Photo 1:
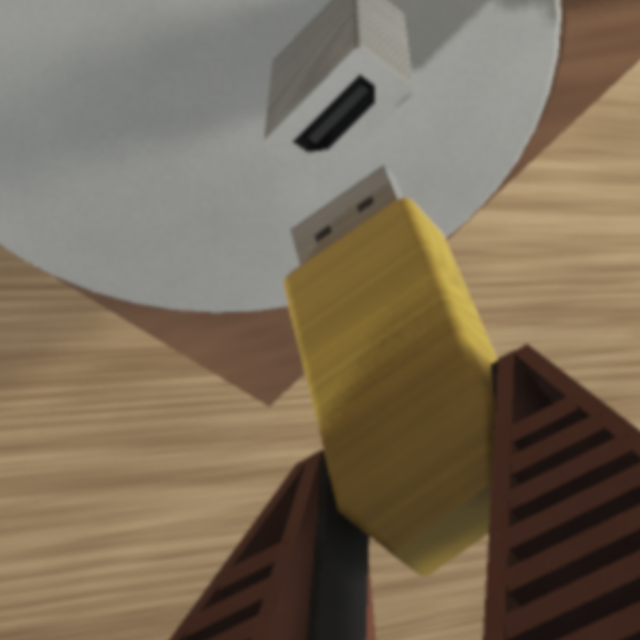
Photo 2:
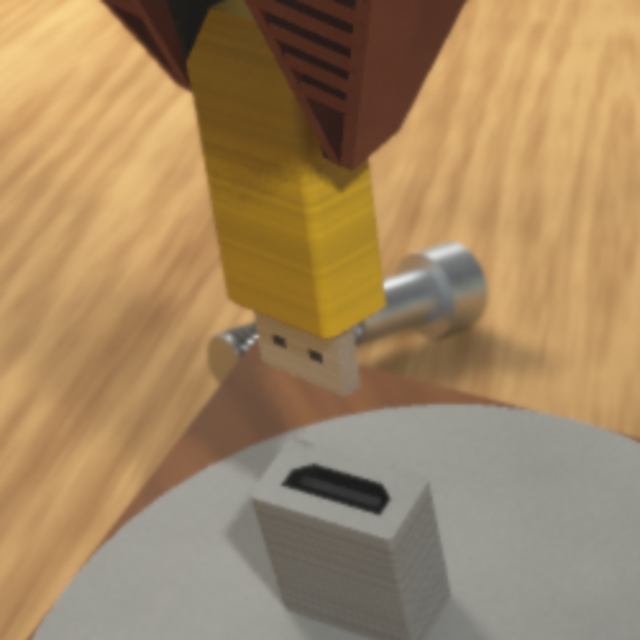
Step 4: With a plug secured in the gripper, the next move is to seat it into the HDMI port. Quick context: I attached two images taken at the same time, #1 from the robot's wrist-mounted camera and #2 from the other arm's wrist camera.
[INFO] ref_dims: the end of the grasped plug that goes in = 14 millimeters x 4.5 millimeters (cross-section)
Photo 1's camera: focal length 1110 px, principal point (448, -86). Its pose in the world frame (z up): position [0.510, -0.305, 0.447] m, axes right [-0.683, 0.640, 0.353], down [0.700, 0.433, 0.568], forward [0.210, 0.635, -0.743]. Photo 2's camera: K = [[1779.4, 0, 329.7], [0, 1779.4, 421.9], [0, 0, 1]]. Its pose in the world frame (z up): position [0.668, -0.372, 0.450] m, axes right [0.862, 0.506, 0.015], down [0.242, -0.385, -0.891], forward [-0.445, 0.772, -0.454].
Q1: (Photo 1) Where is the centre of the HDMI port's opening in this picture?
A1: (338, 117)

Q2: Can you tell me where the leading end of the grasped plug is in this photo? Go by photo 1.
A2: (346, 205)

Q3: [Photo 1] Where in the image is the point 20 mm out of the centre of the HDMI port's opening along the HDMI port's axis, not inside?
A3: (339, 205)

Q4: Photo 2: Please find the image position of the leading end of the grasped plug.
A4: (316, 371)

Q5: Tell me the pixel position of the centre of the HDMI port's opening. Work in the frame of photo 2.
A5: (338, 486)

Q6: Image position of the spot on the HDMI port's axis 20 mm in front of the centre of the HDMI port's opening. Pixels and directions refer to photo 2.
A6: (310, 372)

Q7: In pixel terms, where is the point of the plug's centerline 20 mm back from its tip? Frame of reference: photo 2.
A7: (293, 217)

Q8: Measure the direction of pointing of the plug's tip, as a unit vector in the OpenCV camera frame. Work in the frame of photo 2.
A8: [0.12, 0.84, 0.53]

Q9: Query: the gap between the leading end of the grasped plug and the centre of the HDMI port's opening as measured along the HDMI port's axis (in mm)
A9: 19.0

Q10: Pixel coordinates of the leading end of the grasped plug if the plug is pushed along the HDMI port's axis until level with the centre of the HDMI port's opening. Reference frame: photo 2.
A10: (343, 480)

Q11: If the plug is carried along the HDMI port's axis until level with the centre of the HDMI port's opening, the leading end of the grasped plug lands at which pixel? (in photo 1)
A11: (344, 121)

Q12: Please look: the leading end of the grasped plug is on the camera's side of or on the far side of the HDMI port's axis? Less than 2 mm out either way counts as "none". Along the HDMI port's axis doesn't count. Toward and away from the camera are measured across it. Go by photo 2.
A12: none

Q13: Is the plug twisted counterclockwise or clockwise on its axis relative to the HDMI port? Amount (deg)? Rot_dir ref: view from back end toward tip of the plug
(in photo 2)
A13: 15° clockwise

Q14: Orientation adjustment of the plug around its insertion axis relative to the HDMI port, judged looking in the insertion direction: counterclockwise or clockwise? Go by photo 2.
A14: counterclockwise

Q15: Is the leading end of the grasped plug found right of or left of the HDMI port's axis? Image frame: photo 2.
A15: right

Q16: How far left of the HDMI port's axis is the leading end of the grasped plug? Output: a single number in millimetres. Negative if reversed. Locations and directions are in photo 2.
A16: -0.7

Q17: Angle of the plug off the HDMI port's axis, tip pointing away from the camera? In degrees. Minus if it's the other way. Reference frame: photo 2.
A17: -13

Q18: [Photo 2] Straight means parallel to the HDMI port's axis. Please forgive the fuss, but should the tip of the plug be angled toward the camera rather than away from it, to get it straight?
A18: No

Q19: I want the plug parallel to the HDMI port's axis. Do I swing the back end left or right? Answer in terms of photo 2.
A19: left

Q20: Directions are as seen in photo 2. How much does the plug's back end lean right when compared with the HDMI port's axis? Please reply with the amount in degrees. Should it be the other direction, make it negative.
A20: +5

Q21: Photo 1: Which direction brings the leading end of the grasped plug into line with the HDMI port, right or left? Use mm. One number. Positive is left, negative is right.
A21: +0.9

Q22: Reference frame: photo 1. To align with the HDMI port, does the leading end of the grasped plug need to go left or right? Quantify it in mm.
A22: 0.9 mm left
